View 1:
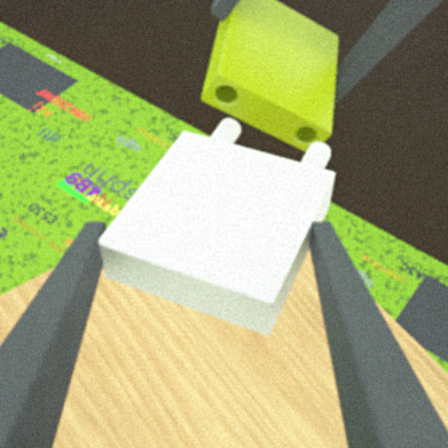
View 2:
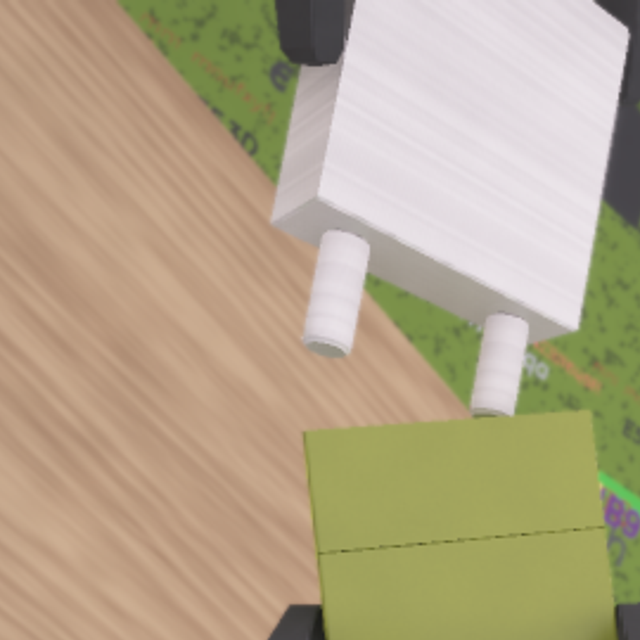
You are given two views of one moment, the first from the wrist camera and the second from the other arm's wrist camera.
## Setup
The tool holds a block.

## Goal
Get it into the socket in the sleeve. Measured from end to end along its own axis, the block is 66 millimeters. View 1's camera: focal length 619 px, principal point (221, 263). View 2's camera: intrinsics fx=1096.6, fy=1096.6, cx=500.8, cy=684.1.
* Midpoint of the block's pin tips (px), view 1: (275, 138)
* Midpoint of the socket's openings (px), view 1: (266, 116)
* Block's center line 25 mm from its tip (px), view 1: (244, 187)
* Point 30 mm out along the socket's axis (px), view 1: (255, 189)
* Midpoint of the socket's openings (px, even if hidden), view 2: (445, 431)
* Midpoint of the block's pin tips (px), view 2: (412, 386)
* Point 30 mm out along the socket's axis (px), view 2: (421, 229)
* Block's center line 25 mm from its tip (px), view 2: (443, 222)
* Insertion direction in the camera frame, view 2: [0.12, 0.99, -0.02]
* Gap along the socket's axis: 0.7 cm
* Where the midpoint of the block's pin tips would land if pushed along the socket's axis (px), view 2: (418, 433)
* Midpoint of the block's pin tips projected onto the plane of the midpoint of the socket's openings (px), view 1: (277, 122)

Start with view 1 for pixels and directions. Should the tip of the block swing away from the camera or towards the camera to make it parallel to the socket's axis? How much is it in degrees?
8 deg towards

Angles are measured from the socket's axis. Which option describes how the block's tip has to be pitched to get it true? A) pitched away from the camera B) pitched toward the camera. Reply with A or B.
B

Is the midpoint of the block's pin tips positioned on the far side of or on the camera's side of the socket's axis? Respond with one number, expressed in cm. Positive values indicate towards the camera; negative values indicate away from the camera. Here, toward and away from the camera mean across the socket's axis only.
-0.2

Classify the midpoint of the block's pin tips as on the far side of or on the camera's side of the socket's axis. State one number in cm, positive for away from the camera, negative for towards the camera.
0.2

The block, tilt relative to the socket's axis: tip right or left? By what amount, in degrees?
15 deg right

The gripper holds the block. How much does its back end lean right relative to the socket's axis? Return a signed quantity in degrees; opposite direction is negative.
-15

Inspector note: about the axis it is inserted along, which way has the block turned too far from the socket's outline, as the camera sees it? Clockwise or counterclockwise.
counterclockwise

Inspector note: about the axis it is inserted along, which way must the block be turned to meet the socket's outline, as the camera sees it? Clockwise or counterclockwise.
clockwise
